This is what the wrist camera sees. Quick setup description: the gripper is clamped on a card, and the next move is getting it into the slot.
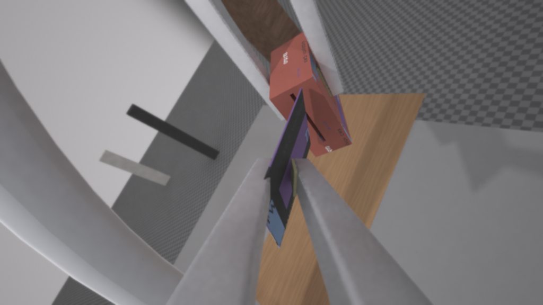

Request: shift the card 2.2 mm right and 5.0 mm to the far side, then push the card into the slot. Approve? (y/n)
No. Tilt the card's tail end 17° right, pivoting on its leading end. Twist it 20° counterclockwise, as seen from its tail end. Then make that move, and guide it straight in.
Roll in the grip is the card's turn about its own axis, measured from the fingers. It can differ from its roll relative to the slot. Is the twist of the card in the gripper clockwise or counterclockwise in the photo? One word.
counterclockwise
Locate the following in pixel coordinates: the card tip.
(306, 118)
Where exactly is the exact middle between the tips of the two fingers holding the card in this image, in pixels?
(282, 169)
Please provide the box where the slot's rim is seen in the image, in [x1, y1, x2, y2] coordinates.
[289, 93, 326, 142]
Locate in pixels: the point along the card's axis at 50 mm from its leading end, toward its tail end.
(287, 173)
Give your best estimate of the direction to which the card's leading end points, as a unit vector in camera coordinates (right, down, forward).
[0.31, -0.75, 0.58]
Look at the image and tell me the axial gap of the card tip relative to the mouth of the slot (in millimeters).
3.8 mm
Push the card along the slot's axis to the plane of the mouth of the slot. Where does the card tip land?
(306, 115)
